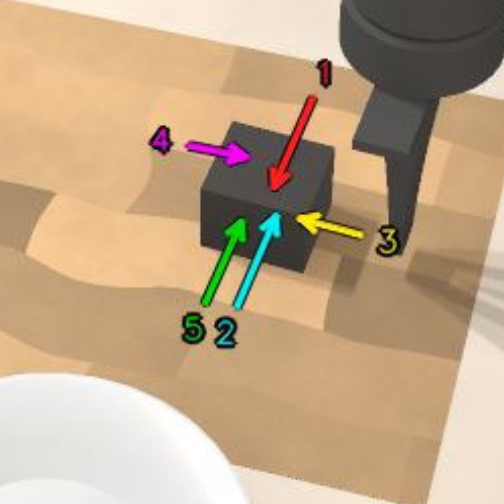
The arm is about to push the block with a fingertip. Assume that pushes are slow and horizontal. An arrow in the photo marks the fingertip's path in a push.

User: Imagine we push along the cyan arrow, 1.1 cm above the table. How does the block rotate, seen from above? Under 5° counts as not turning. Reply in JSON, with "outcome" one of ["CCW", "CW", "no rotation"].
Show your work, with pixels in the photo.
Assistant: The push goes from (237, 306) to (276, 216).
In the photo, it goes mostly up.
The center of mass is at (267, 196). Projected to the push's height, it's at (267, 207).
The push's line passes right of the center of mass.
Pushing up, right of the center of mass, turns it counterclockwise.
Answer: {"outcome": "CCW"}
